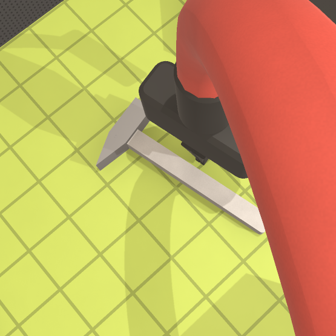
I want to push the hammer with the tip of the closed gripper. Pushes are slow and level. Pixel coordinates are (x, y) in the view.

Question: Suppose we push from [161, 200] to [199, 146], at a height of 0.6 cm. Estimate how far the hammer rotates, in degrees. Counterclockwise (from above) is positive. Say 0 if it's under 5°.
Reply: 38
